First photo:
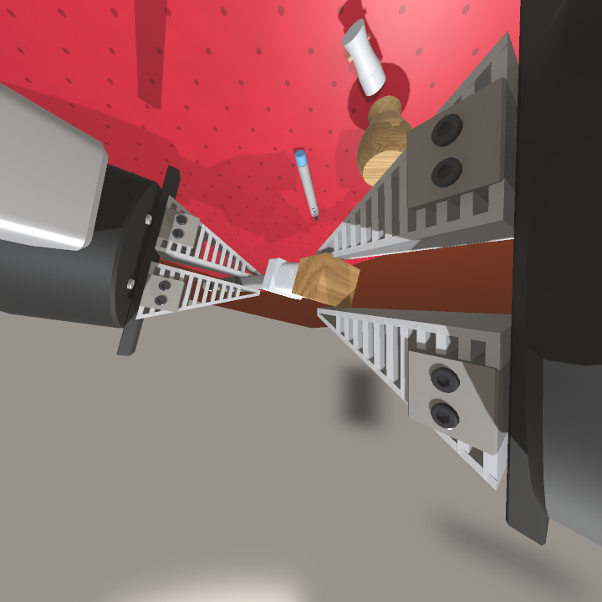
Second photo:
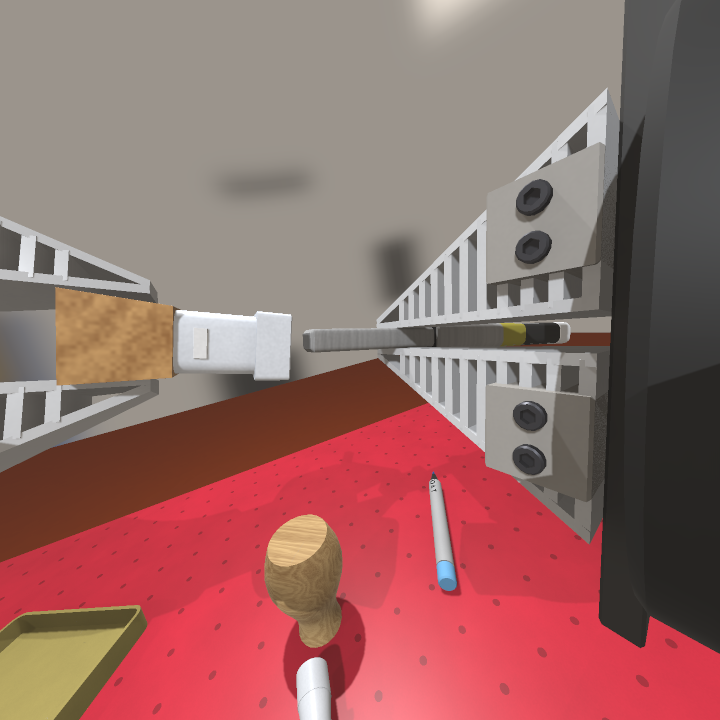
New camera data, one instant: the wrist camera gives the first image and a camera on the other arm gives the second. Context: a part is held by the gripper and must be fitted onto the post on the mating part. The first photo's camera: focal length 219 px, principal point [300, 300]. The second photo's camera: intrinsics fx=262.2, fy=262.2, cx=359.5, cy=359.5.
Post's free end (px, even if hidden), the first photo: [273, 281]
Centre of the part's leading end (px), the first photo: [281, 279]
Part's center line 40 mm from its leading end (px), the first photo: [334, 283]
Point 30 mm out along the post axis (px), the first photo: [306, 278]
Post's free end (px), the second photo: [306, 341]
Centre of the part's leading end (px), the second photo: [284, 346]
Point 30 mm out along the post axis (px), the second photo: [185, 345]
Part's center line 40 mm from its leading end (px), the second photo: [101, 337]
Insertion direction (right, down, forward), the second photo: [0.90, -0.06, 0.42]
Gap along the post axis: 6 mm
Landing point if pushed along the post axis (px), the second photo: [305, 345]
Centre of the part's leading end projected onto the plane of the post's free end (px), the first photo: [276, 279]
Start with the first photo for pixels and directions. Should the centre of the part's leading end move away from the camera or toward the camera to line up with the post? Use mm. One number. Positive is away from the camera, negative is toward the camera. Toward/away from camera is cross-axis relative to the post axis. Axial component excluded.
-2
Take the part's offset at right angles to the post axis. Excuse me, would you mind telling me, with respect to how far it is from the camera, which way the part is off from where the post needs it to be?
Too far from the camera
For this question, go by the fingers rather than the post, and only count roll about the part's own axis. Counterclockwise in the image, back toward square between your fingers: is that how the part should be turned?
Yes
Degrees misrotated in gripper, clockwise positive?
+17.5°
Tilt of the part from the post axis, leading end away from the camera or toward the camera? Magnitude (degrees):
Away, 1.3°
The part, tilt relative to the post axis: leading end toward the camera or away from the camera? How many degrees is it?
Away, 1.3°
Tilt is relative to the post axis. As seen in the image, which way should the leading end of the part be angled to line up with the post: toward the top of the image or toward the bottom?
bottom
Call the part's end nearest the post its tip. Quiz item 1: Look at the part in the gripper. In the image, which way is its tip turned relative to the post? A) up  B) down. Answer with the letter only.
A
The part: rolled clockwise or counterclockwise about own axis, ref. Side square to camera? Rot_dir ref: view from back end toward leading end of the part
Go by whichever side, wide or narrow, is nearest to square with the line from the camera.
Clockwise
